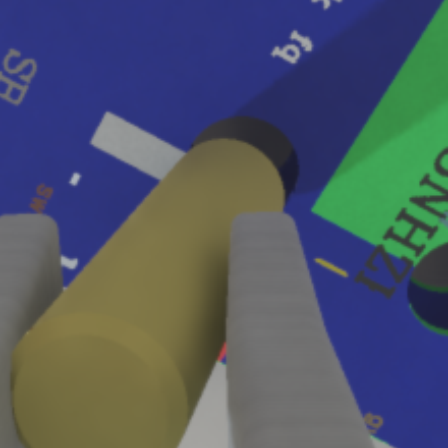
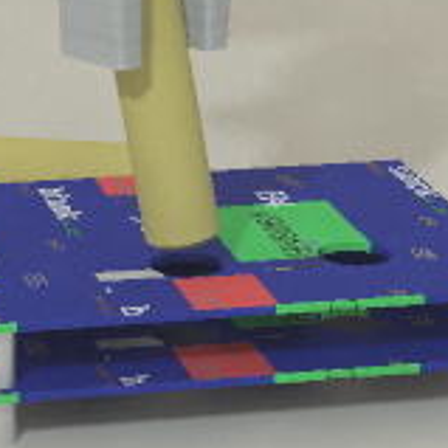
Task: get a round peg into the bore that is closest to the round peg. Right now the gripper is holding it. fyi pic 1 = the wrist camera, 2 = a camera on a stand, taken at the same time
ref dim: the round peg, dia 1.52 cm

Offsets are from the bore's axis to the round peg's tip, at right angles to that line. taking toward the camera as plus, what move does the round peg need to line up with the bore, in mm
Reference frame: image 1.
+1 mm
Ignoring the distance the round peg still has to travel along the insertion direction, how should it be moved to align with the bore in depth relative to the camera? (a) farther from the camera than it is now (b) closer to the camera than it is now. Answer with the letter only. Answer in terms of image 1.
b
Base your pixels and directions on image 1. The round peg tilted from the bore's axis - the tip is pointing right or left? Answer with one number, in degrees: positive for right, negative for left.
+8
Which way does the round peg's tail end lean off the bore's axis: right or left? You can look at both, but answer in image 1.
left
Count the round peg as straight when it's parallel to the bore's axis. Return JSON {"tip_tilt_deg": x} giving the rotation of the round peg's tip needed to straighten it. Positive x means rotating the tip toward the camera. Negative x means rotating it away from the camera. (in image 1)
{"tip_tilt_deg": 7}
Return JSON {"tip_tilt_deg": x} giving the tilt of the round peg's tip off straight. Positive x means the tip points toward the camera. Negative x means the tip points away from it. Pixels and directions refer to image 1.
{"tip_tilt_deg": -7}
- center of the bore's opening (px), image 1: (241, 171)
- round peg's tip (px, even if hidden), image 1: (227, 194)
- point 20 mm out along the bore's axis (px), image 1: (239, 231)
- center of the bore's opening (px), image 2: (186, 264)
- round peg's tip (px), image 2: (183, 239)
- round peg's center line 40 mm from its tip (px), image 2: (149, 49)
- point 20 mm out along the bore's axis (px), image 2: (188, 170)
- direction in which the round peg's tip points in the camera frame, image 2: [0.19, 0.93, 0.33]
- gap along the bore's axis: 6 mm
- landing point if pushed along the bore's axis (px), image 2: (183, 267)
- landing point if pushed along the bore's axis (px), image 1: (228, 177)
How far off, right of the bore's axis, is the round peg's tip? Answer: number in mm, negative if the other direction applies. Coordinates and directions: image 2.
-1
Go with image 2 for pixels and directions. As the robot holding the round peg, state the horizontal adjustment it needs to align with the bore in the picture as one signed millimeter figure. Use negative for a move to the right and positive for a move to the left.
-1 mm
